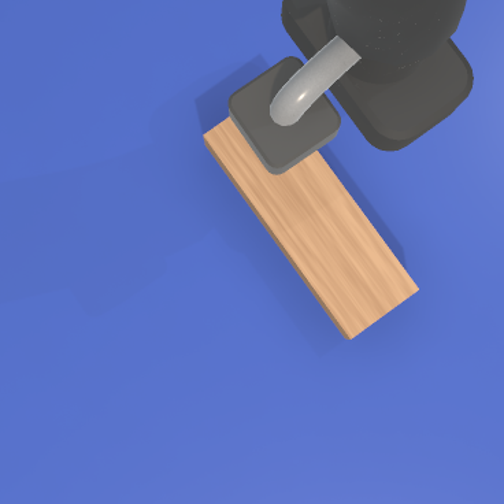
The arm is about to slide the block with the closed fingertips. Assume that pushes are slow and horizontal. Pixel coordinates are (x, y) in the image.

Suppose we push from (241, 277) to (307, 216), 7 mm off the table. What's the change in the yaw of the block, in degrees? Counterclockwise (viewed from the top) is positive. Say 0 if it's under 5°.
0
